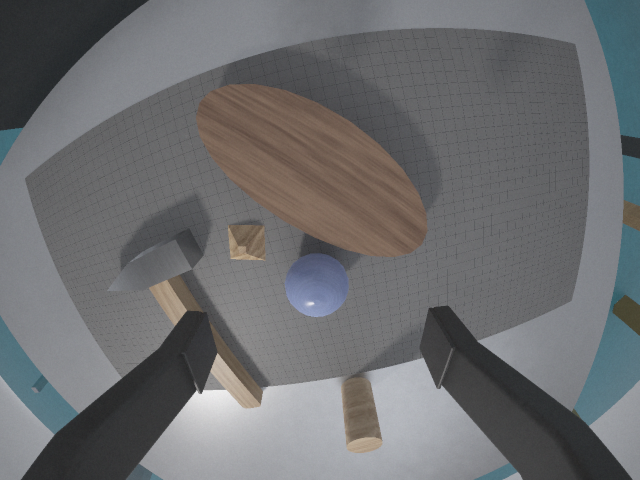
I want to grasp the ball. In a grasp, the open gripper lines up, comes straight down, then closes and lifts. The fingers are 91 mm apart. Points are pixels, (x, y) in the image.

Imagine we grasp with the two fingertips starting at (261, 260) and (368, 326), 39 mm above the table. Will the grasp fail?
Yes.
